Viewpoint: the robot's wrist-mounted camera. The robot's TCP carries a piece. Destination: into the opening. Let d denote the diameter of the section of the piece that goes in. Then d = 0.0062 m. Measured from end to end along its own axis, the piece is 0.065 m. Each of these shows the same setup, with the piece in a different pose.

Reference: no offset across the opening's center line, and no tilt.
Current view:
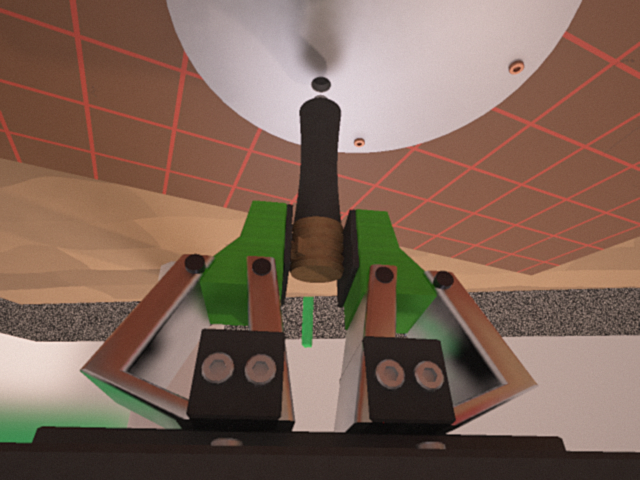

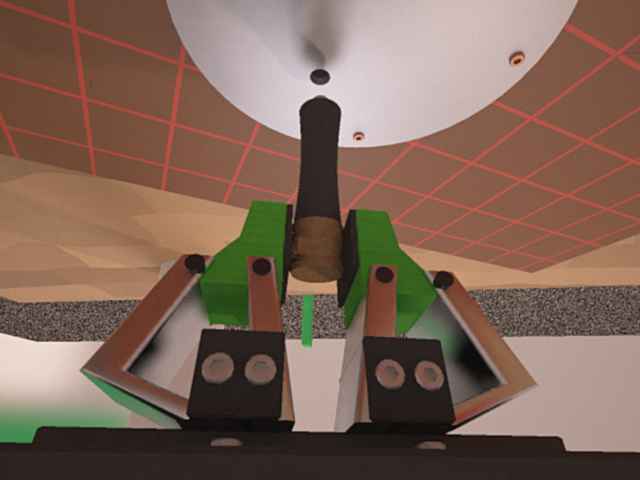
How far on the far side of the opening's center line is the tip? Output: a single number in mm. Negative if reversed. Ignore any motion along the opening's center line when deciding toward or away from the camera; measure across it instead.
2.0
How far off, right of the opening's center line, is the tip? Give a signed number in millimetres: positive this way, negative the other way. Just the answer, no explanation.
0.5
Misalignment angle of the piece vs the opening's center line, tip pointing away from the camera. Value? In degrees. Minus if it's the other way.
0
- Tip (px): (320, 101)

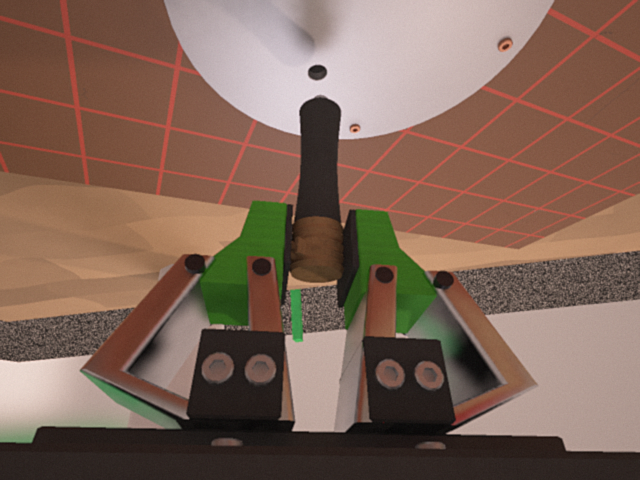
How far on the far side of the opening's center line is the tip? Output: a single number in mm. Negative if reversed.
0.2
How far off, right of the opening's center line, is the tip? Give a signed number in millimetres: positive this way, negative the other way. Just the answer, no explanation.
0.2
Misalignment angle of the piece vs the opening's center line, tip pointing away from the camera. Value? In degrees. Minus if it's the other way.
1
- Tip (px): (320, 101)

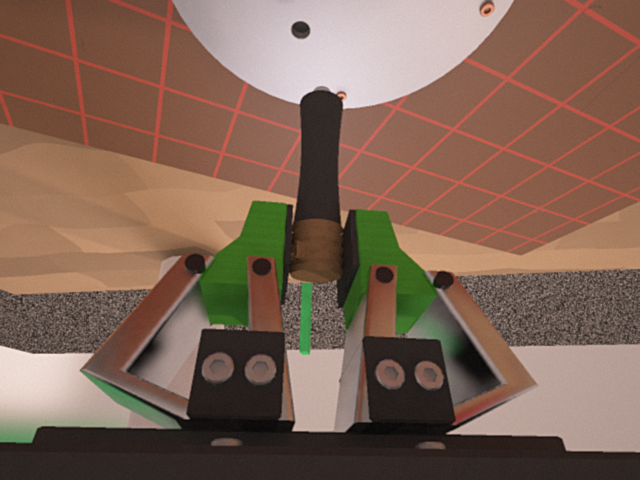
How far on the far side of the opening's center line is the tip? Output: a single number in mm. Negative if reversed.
1.0
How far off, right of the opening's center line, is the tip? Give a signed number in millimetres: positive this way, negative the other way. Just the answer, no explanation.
8.5
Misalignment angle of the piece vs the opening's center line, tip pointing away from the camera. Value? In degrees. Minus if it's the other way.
-7
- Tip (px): (321, 91)

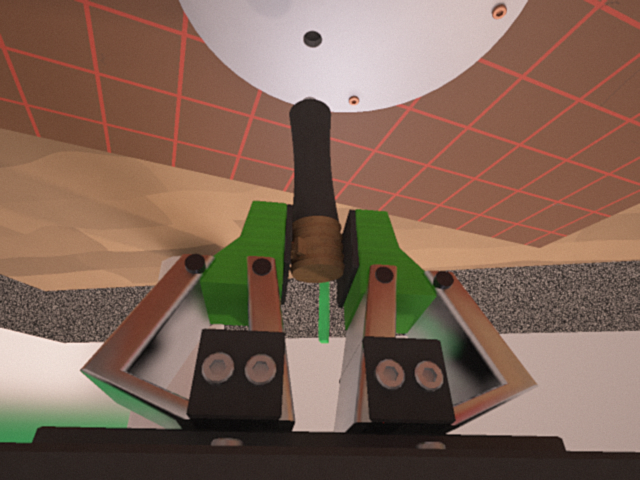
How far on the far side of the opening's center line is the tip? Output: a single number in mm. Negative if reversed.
3.0
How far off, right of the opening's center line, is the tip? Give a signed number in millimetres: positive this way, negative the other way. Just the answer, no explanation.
-0.1
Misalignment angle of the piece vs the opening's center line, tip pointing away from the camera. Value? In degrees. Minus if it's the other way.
1
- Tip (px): (309, 103)

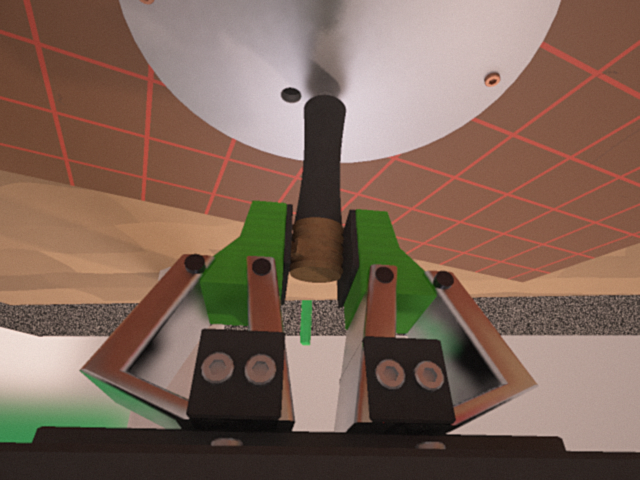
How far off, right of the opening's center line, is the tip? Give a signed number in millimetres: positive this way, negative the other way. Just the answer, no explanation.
12.1
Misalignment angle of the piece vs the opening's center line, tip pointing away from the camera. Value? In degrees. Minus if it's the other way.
-1
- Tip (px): (325, 97)

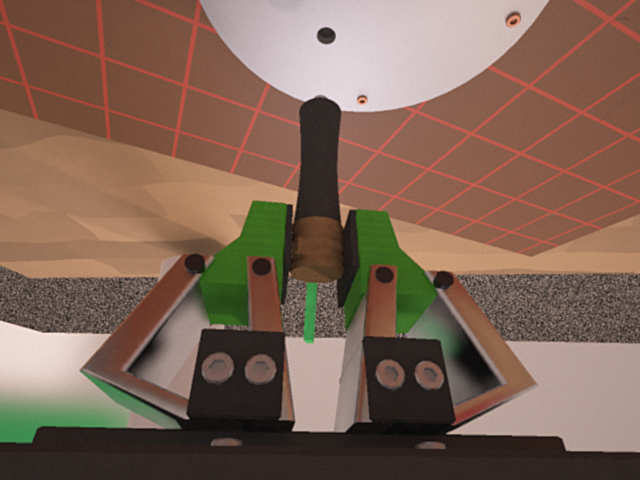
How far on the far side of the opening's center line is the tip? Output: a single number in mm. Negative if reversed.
3.1
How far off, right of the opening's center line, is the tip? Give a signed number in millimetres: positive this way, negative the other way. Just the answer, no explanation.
-0.5
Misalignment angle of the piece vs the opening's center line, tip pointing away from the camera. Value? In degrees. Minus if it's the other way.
0
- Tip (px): (320, 101)

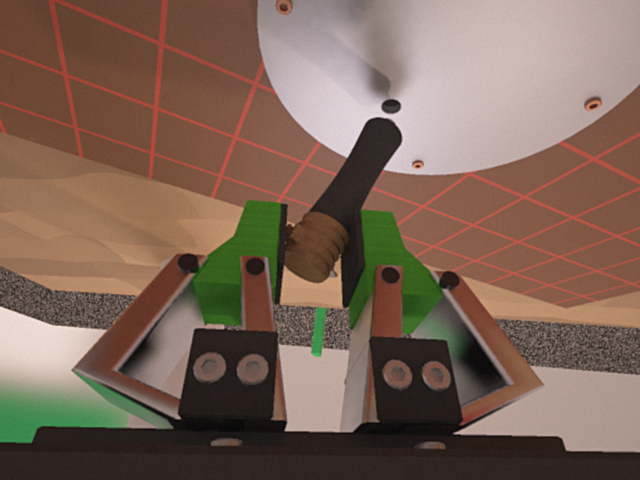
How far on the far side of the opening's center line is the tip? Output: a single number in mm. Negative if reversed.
1.0
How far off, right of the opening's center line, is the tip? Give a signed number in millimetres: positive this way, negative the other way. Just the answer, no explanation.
-0.7
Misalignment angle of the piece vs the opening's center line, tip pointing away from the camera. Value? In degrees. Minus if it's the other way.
8
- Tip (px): (388, 124)
